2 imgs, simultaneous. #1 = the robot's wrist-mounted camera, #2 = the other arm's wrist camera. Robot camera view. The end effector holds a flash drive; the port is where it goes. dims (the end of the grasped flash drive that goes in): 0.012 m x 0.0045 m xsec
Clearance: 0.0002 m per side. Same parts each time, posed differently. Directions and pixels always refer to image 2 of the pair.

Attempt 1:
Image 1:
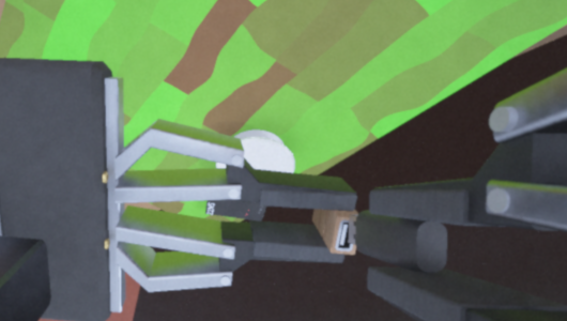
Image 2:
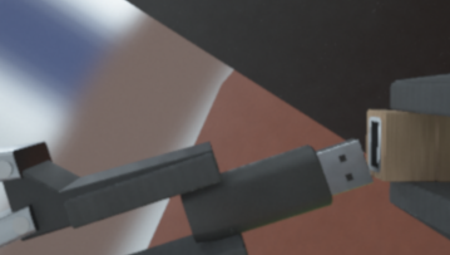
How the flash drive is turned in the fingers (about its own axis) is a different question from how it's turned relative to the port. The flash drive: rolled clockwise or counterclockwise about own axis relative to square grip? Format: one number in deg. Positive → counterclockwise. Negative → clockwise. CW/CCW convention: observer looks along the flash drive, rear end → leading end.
0

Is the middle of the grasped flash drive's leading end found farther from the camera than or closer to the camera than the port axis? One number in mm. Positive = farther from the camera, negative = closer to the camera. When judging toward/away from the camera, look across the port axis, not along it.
2

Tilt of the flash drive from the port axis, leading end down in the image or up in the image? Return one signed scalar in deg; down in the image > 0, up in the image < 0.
-19

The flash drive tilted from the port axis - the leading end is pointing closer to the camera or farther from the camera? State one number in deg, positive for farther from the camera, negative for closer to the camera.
-7
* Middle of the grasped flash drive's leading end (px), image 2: x=363, y=159
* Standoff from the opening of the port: 2 mm

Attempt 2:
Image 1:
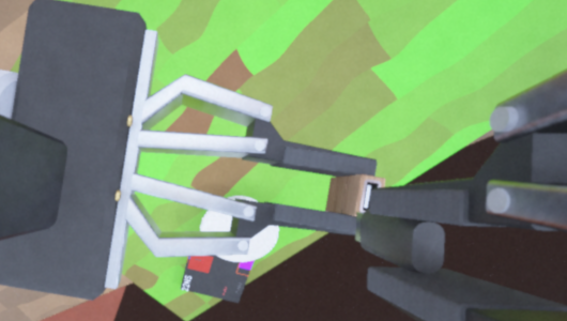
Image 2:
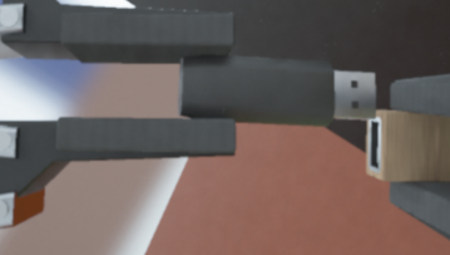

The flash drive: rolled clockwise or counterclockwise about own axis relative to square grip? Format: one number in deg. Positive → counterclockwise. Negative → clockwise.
0

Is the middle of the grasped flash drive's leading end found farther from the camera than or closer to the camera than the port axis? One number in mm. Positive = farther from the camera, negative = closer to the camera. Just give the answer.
-4

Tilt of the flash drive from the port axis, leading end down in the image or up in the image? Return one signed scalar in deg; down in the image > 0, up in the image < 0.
2

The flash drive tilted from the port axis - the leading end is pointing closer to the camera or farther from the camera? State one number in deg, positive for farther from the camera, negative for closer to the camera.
4
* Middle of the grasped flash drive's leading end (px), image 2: x=371, y=96
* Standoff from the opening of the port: 2 mm

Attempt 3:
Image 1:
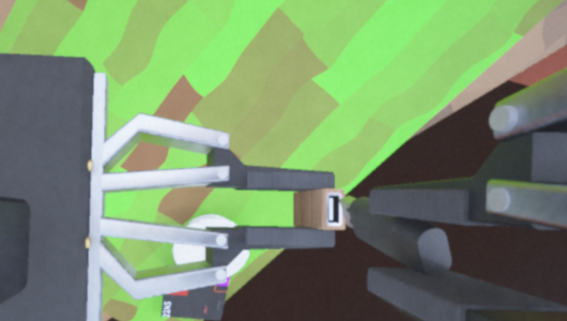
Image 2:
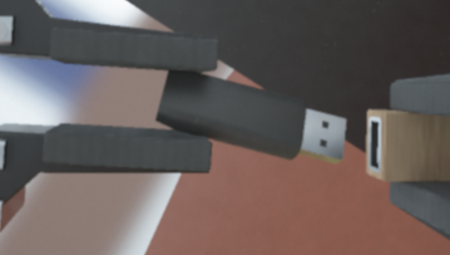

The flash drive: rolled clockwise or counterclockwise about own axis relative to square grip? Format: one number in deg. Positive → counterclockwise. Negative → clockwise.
22

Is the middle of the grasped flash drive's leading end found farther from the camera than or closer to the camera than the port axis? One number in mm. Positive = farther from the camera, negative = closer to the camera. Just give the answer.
2

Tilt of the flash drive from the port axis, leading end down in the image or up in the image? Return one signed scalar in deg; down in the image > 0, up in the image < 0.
14
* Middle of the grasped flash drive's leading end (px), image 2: x=341, y=141
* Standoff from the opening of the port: 8 mm
